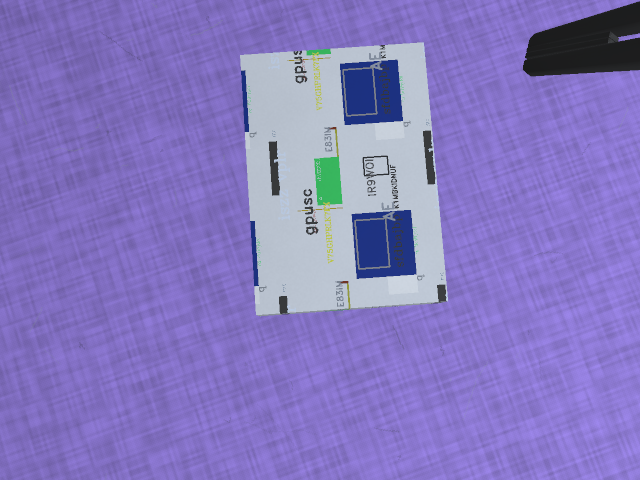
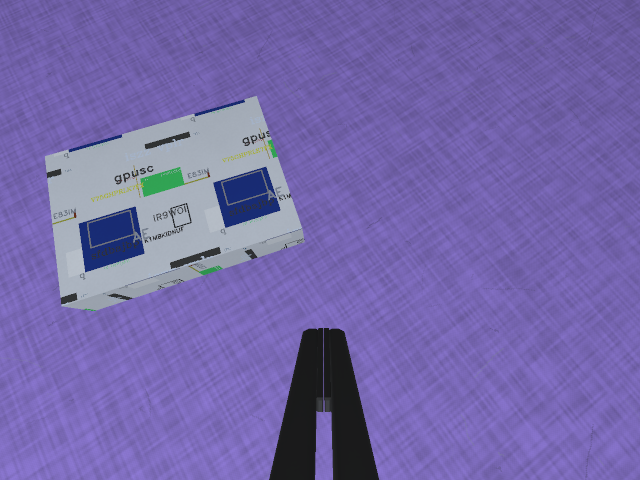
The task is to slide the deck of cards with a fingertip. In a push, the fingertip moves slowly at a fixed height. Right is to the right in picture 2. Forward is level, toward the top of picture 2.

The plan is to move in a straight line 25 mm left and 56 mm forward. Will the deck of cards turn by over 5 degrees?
Yes
